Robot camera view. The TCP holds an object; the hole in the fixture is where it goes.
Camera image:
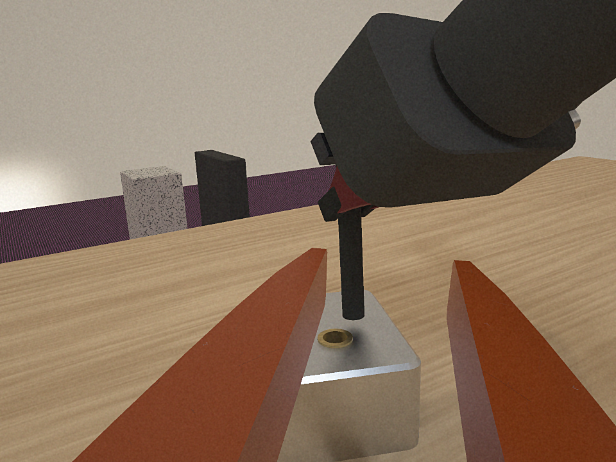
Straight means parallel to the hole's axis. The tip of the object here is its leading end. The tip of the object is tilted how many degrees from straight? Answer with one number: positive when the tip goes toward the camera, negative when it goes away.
+2°
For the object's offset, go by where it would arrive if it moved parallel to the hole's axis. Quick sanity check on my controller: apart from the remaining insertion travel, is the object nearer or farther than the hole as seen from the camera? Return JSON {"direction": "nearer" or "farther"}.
{"direction": "farther"}
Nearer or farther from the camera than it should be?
farther
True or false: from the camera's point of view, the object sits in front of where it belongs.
False
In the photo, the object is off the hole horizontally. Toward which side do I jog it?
The left side
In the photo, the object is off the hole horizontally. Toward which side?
The right side
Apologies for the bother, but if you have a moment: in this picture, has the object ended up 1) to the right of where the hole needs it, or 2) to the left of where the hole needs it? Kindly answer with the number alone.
1
